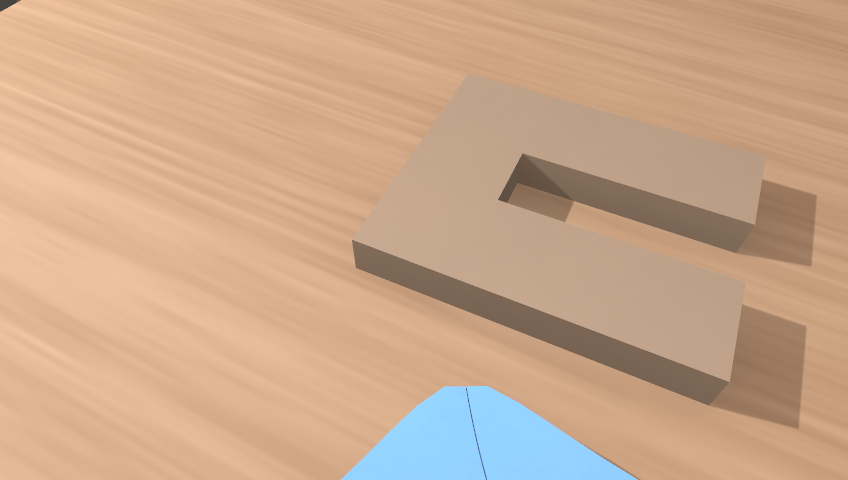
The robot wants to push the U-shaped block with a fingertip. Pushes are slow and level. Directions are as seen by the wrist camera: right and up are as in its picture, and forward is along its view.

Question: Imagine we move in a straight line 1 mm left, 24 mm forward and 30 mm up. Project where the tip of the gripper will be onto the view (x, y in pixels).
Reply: (455, 259)

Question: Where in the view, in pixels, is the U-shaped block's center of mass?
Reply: (556, 206)

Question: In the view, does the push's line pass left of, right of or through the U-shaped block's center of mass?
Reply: Left of it

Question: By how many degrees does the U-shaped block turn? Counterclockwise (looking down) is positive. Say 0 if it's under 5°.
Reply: -10

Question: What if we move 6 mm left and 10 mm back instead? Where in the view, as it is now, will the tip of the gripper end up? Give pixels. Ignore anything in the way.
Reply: (440, 417)

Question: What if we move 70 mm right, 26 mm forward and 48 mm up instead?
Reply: (730, 189)
